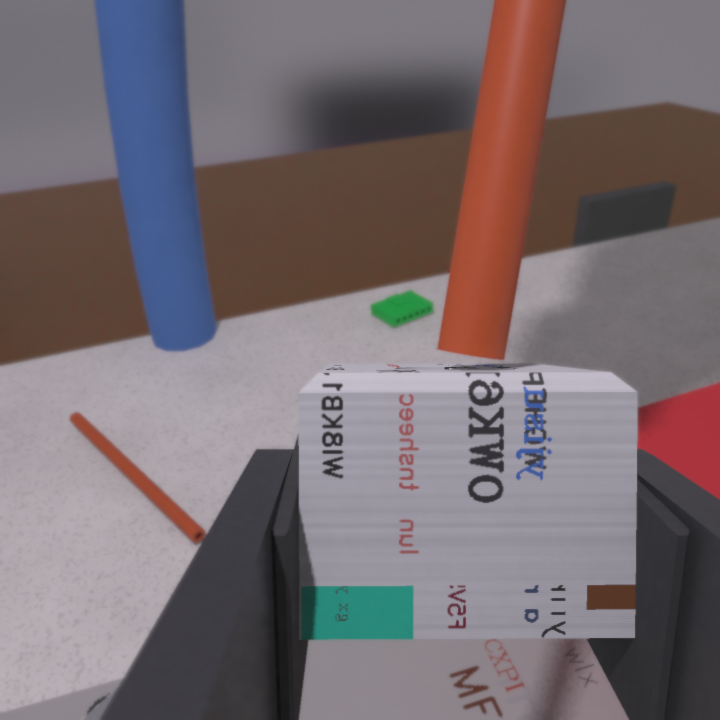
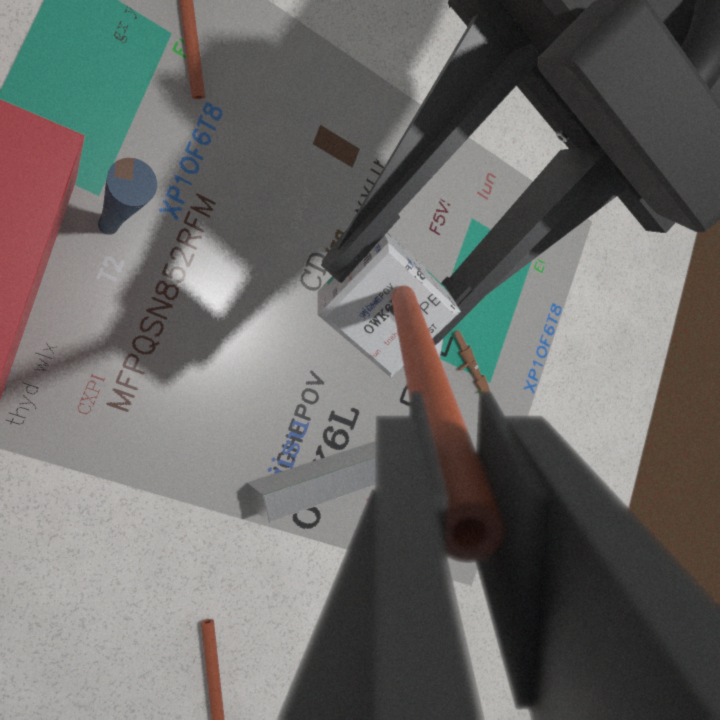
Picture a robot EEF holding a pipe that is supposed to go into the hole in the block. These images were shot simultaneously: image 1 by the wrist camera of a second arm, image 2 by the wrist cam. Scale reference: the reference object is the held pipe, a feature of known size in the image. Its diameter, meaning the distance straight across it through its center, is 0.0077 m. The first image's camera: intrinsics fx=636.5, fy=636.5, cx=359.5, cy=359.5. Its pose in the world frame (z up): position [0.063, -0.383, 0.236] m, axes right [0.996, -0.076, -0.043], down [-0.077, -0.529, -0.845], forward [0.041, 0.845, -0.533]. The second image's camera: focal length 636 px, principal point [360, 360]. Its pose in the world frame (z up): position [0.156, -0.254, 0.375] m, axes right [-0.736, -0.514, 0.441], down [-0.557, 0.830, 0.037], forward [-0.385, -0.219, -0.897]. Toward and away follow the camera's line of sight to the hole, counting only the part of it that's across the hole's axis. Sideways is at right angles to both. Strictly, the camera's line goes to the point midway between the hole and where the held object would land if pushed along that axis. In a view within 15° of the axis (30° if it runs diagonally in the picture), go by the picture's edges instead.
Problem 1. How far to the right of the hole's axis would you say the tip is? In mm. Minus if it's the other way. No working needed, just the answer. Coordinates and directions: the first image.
4
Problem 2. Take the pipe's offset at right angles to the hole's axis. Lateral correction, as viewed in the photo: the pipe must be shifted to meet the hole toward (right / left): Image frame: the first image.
Left
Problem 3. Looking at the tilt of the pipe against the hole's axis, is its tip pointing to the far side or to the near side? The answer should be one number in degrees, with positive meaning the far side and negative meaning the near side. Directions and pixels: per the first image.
1
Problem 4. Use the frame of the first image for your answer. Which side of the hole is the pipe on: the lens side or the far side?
the lens side
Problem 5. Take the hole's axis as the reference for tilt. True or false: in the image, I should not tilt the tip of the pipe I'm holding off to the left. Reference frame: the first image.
True
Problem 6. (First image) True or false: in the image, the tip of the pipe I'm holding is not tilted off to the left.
False
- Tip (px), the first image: [470, 354]
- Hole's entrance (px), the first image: [431, 368]
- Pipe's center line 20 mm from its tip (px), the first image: [500, 177]
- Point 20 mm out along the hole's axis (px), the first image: [431, 200]
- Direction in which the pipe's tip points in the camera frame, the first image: [-0.15, 0.99, 0.07]
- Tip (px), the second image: [403, 297]
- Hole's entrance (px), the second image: [402, 312]
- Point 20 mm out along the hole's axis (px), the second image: [410, 335]
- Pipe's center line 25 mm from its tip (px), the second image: [407, 313]
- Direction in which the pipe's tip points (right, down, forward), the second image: [0.01, -0.28, 0.96]
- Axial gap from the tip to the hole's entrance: 2 mm
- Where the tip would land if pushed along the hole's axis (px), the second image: [402, 295]
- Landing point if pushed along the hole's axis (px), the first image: [470, 369]
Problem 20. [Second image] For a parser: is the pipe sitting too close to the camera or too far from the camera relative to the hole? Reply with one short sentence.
It is too close to the camera.
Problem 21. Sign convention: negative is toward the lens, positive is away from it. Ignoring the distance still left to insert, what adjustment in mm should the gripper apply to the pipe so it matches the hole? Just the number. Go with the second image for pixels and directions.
5
